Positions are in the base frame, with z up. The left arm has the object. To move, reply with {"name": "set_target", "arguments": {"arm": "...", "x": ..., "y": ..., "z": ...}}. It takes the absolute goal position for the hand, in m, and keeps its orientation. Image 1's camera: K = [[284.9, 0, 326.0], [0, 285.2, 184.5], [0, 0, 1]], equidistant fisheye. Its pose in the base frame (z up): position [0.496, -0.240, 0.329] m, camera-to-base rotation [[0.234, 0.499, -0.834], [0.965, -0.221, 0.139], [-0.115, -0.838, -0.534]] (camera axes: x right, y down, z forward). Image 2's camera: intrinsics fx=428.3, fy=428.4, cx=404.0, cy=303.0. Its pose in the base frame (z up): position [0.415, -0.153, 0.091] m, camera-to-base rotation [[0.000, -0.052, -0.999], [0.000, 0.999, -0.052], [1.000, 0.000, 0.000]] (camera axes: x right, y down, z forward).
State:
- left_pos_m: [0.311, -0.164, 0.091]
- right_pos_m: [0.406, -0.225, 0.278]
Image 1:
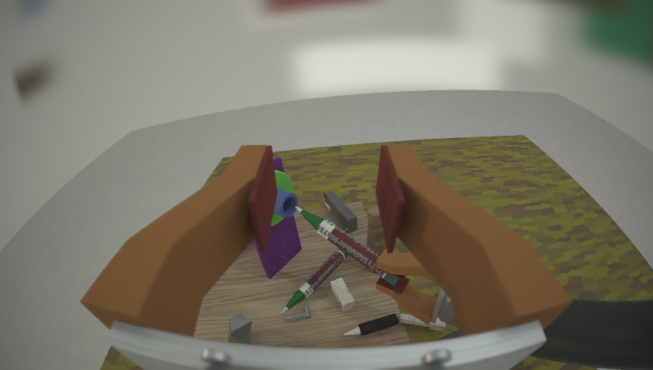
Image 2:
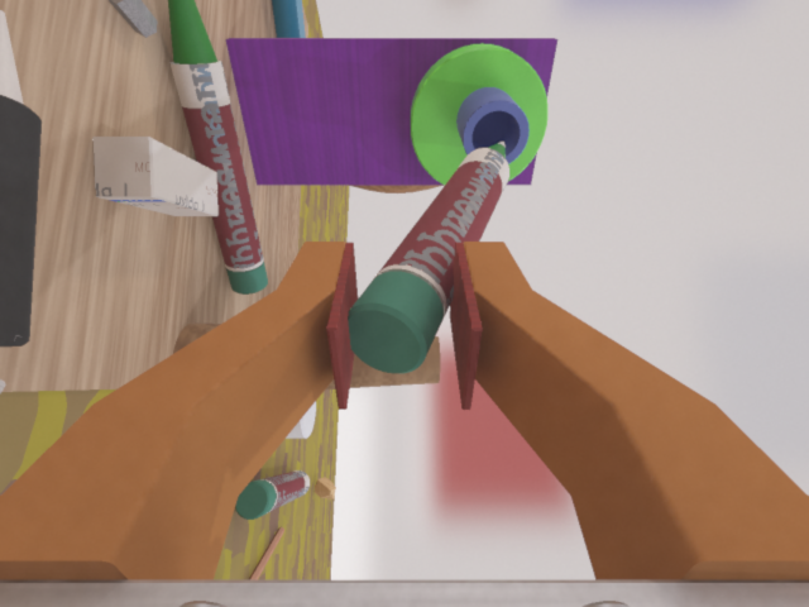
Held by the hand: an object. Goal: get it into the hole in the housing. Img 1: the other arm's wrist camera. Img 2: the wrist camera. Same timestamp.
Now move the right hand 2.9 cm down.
{"name": "set_target", "arguments": {"arm": "right", "x": 0.406, "y": -0.225, "z": 0.249}}
